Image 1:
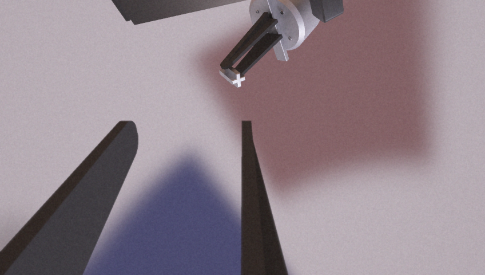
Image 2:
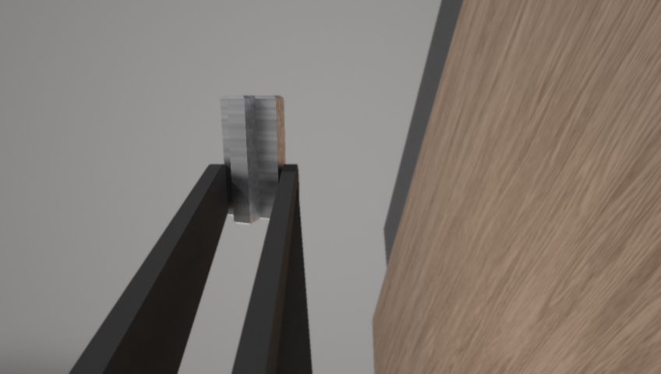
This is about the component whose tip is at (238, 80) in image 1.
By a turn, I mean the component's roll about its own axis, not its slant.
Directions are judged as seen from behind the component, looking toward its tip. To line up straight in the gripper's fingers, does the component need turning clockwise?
yes

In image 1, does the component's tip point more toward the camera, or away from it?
toward

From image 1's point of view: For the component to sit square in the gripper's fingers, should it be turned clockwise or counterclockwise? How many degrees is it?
18° counterclockwise

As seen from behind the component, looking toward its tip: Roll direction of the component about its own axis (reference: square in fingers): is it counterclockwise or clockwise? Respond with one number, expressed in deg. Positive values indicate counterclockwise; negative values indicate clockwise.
18
